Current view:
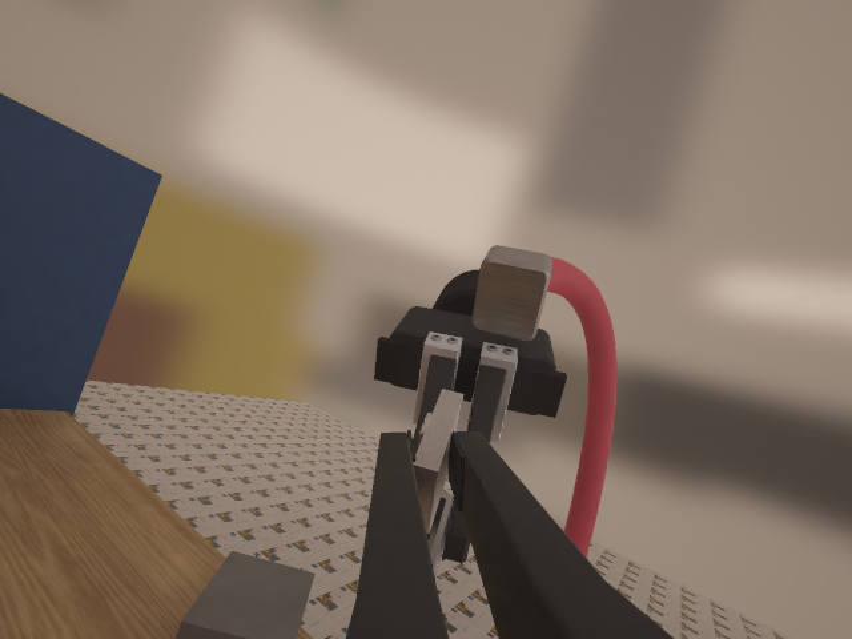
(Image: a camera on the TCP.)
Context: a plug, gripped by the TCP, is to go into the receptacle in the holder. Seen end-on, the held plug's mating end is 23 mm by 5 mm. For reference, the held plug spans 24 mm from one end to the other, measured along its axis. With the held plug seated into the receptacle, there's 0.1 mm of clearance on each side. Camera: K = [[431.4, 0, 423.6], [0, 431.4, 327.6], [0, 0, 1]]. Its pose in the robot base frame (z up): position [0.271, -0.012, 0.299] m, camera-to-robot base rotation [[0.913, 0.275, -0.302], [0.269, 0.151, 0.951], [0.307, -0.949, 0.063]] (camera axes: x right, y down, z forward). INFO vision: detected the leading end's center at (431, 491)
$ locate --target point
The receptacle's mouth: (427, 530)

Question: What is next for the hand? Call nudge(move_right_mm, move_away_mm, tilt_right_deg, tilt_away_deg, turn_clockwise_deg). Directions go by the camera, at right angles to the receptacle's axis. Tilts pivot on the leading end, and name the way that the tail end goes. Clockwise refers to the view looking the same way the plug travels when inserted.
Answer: nudge(0.1, 0.0, 0, 0, 0)

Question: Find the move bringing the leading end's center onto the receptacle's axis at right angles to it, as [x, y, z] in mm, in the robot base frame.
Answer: [0.1, 0.0, 0.0]

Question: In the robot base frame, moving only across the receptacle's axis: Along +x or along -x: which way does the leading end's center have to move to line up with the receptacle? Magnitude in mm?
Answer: 0 mm

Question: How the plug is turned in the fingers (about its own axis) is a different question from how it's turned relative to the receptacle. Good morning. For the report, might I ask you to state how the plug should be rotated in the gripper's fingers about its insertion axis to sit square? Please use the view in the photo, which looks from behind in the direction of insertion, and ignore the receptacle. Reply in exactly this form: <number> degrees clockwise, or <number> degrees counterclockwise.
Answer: 21.2 degrees counterclockwise

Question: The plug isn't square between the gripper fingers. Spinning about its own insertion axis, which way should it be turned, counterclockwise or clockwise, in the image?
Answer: counterclockwise
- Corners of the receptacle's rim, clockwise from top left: (429, 493), (446, 498), (424, 574), (405, 568)
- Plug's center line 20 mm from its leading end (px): (438, 437)
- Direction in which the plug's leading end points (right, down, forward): [-0.07, 0.83, 0.55]
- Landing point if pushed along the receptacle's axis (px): (427, 530)
